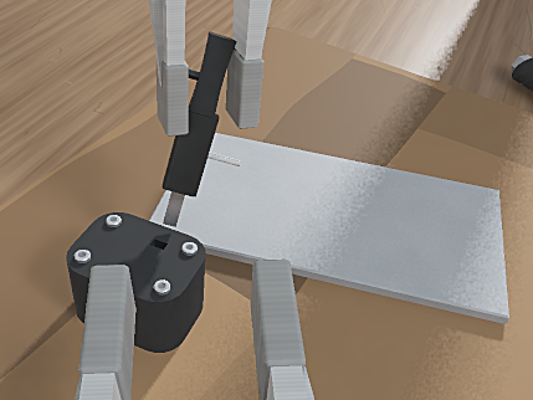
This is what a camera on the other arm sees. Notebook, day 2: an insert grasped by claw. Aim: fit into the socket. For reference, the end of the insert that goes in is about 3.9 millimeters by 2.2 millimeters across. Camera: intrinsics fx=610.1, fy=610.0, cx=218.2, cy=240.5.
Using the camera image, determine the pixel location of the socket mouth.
[158, 244]
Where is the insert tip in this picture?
[169, 224]
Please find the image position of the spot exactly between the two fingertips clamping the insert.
[207, 121]
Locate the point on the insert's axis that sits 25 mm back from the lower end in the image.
[192, 143]
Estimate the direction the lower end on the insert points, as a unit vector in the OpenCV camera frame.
[-0.28, 0.87, 0.39]
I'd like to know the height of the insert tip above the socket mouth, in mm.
2
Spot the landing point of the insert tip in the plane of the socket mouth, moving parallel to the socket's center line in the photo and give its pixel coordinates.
[169, 229]
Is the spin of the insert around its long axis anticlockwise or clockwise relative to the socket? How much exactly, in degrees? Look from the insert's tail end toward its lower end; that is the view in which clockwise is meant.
Unclear from this view: somewhere between 11° anticlockwise and 42° anticlockwise. A closer look or another angle would help.
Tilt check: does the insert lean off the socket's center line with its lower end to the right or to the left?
Left
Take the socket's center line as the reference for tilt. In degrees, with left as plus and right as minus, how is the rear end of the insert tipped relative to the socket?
-15°
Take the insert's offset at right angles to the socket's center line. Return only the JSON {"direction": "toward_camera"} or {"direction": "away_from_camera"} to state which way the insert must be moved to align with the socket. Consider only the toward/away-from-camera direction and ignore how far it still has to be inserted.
{"direction": "toward_camera"}
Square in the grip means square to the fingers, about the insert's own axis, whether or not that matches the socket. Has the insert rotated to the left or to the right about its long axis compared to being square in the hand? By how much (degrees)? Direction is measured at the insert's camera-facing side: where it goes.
Unclear from this view: somewhere between 20° left and 10° right. I'd look again from closer, or from another side.
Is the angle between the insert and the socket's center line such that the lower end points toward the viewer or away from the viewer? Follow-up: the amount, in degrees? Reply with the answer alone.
19° toward
